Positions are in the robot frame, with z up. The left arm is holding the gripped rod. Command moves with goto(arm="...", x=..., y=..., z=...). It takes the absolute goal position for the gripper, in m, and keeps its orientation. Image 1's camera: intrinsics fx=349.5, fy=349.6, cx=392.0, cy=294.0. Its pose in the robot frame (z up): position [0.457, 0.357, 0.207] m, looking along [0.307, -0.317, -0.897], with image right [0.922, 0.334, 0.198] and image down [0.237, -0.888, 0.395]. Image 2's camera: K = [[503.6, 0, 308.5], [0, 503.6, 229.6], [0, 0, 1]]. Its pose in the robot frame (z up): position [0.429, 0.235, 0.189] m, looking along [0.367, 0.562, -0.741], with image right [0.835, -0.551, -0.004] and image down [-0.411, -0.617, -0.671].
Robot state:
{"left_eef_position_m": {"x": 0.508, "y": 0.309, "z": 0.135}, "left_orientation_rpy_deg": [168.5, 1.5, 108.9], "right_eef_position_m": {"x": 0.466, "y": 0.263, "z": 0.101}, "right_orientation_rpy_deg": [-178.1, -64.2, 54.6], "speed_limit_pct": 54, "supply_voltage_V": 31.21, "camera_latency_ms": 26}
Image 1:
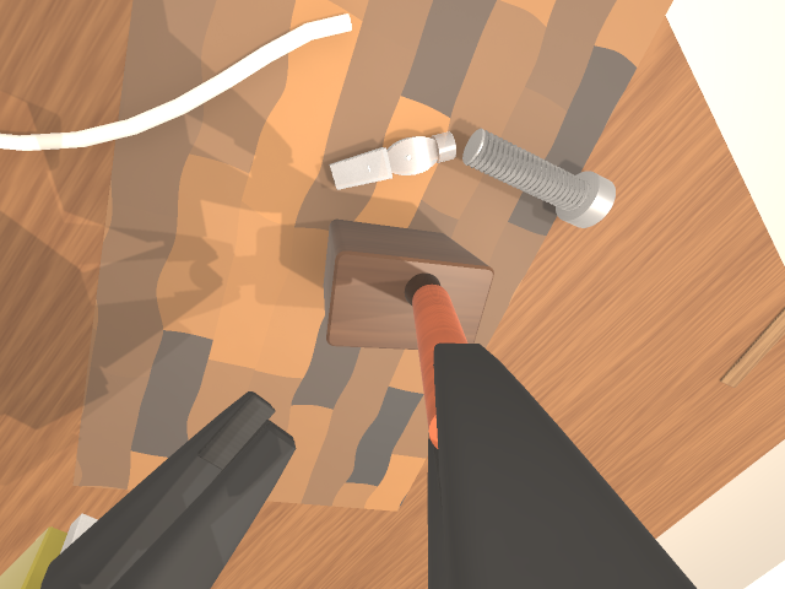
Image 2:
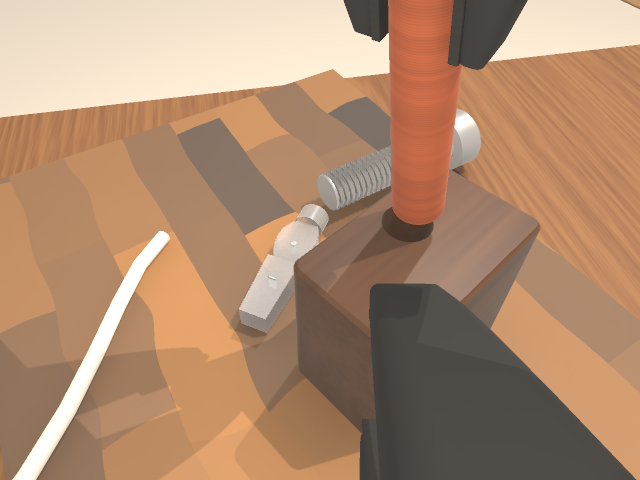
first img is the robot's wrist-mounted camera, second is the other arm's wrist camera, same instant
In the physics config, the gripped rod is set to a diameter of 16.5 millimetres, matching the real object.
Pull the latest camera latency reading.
26 ms
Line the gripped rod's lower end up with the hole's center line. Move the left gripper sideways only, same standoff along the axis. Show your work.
Now at {"x": 0.508, "y": 0.309, "z": 0.135}
Move by {"x": -0.002, "y": 0.001, "z": 0.000}
x: 0.508 - 0.002 = 0.506
y: 0.309 + 0.001 = 0.310
z: 0.135 + 0.000 = 0.135
So: goto(arm="left", x=0.506, y=0.310, z=0.135)
